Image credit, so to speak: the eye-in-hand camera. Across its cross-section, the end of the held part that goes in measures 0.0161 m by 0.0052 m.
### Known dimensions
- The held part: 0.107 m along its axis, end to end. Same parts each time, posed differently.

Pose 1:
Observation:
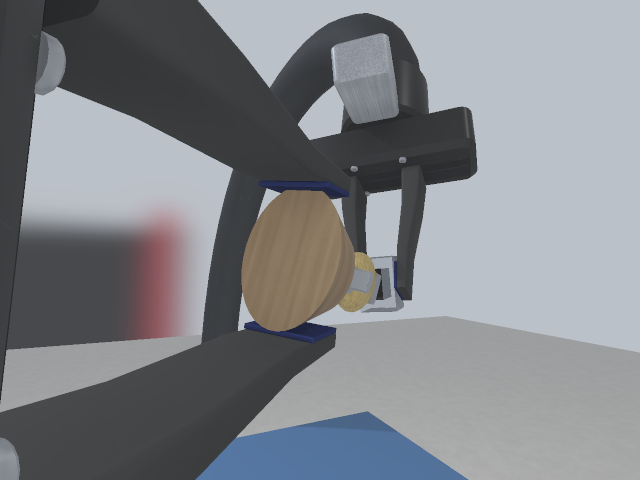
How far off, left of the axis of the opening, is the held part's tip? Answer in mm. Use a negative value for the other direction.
-3
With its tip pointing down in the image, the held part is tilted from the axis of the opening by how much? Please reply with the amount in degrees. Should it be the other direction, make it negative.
9
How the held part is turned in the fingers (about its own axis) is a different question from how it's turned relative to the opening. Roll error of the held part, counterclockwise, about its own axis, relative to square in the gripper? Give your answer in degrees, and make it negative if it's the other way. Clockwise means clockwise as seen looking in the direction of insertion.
-7
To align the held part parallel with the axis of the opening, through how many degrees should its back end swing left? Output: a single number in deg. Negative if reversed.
1
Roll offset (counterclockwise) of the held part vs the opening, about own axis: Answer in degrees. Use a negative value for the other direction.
-17
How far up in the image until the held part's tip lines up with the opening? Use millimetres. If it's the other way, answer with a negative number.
2
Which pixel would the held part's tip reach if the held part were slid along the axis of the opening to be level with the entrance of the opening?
(380, 288)
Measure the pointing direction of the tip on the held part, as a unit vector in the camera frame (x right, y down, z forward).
[0.37, 0.21, 0.90]

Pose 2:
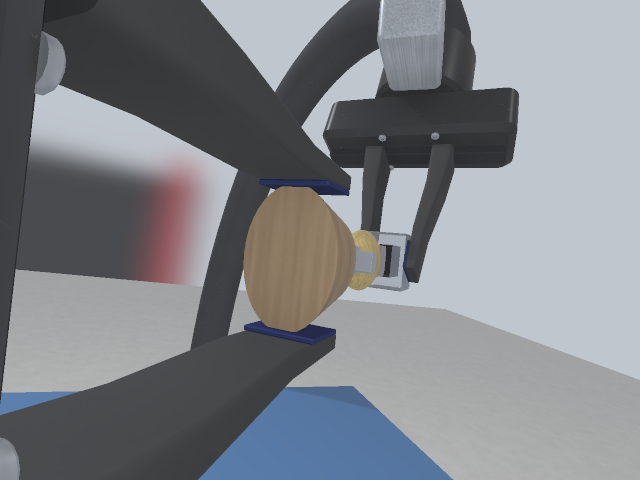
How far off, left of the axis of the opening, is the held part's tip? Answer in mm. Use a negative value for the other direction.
0
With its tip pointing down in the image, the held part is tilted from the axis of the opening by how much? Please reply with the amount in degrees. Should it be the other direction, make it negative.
0
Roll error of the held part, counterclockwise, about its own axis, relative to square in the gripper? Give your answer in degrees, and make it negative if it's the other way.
0
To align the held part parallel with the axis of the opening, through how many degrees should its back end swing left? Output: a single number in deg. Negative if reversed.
0
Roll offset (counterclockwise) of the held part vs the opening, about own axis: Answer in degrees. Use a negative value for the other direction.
0
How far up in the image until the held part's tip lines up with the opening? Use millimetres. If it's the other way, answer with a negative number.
0
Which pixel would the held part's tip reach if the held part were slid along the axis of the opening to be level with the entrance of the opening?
(384, 260)
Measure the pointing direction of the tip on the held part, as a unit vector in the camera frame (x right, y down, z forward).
[0.41, 0.06, 0.91]

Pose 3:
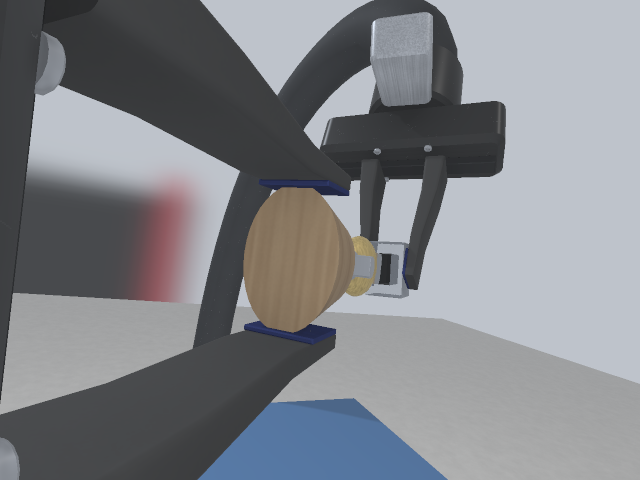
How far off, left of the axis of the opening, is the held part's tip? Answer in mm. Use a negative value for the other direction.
1
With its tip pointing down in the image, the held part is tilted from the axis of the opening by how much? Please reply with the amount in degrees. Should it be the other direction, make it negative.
1
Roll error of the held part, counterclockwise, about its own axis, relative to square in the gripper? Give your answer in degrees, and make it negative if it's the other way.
0
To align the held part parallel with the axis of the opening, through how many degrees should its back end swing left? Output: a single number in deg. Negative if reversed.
1
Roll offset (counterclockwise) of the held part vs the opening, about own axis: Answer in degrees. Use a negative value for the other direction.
-2
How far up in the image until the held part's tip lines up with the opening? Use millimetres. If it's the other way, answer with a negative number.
0
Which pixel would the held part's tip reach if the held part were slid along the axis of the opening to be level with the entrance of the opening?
(382, 268)
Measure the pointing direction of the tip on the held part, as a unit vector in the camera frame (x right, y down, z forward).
[0.38, 0.10, 0.92]

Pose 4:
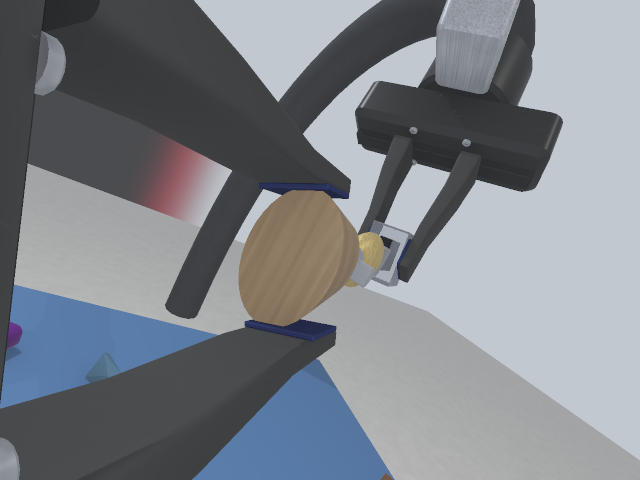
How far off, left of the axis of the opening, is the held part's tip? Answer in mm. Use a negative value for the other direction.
-1
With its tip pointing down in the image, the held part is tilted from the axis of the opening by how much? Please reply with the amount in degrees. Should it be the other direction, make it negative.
-2
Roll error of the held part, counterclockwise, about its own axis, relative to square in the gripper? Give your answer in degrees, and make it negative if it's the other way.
-25
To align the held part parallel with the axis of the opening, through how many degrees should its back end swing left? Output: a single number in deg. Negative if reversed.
-1
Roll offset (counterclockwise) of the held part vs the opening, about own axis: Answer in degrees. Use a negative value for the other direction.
-9
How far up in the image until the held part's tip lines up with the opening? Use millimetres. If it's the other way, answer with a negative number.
5
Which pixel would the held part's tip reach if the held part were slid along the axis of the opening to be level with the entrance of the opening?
(383, 260)
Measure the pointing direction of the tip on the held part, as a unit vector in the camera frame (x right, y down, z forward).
[0.41, 0.06, 0.91]

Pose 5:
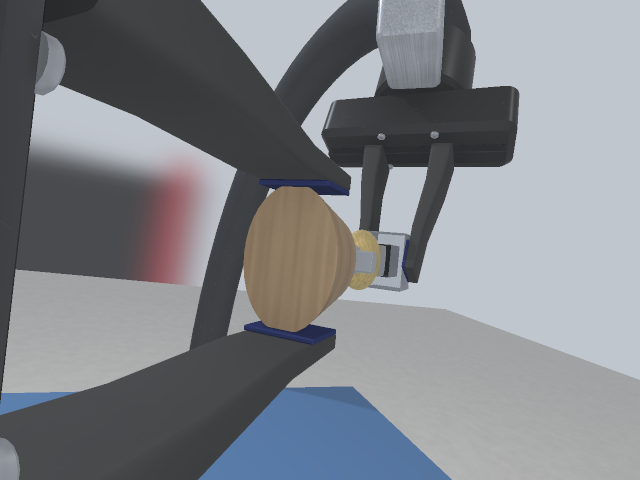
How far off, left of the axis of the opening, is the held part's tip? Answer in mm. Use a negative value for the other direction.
0
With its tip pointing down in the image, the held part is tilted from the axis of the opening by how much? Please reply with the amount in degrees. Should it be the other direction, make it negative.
0
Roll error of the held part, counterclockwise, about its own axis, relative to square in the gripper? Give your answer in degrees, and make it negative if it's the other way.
0
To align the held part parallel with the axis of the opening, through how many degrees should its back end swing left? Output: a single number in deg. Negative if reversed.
0
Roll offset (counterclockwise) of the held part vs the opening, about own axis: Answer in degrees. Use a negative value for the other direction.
0
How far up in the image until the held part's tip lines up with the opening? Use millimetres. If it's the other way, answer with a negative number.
0
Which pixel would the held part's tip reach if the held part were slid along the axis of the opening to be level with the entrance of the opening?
(383, 260)
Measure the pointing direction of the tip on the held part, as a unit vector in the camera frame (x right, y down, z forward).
[0.41, 0.06, 0.91]

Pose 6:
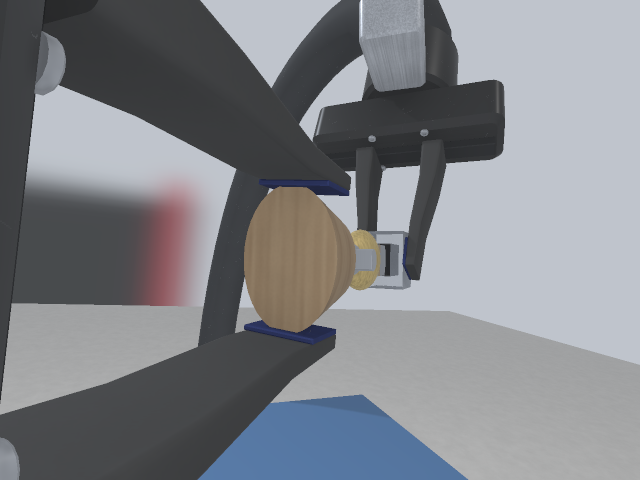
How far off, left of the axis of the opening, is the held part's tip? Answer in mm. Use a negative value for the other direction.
0
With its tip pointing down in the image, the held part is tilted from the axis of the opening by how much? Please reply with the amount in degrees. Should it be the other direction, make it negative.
0
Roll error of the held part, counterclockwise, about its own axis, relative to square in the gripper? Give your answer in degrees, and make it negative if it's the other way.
5
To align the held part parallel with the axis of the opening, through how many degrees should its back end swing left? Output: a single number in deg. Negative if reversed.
0
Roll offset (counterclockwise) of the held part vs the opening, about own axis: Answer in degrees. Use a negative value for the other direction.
0
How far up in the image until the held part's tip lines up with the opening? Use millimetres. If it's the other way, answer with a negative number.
0
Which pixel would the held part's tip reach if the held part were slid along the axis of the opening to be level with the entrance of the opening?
(383, 260)
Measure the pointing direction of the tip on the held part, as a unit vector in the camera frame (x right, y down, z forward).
[0.41, 0.06, 0.91]

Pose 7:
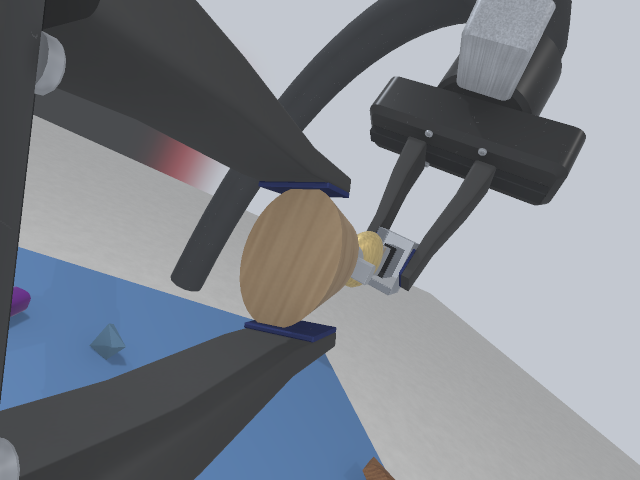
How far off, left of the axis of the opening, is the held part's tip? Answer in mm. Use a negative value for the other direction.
0
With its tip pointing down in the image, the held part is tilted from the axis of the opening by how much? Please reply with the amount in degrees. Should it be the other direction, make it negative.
0
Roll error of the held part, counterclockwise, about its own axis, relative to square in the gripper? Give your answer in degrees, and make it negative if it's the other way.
-21
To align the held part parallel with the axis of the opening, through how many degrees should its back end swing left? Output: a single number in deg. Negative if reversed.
0
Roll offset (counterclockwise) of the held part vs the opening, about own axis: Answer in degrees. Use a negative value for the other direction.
0
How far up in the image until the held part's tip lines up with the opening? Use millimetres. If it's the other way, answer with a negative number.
-1
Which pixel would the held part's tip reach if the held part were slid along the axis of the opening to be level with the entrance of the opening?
(382, 259)
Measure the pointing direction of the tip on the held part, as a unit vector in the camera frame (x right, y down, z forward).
[0.41, 0.05, 0.91]

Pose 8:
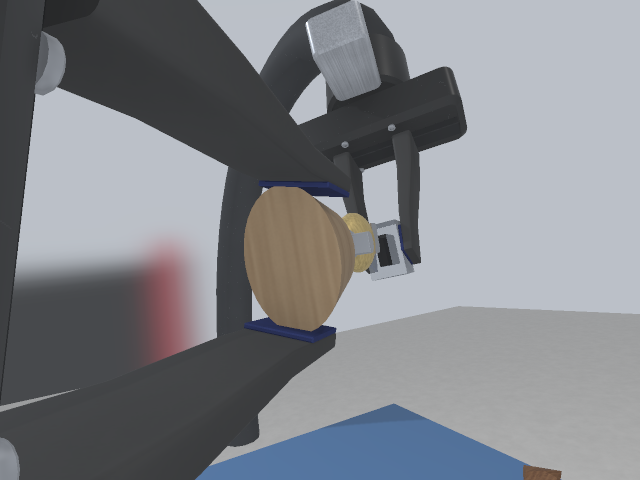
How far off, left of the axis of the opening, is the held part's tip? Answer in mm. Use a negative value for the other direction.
2
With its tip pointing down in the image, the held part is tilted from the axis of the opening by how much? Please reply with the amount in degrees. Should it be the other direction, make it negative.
-5
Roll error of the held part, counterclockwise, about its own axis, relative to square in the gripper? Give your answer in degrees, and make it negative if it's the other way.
14
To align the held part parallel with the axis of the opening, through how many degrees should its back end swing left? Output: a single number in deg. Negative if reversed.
2
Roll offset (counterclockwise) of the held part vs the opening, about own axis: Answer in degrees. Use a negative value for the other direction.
-5
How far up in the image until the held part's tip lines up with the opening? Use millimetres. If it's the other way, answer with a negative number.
-7
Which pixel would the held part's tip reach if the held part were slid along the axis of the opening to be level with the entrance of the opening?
(379, 238)
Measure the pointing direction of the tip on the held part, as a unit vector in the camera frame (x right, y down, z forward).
[0.37, -0.06, 0.93]
